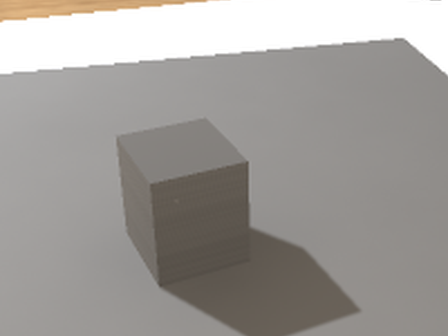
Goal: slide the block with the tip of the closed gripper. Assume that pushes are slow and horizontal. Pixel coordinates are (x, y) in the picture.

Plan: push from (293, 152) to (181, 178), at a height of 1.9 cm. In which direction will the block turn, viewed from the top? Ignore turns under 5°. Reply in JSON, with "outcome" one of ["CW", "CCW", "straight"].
{"outcome": "CCW"}
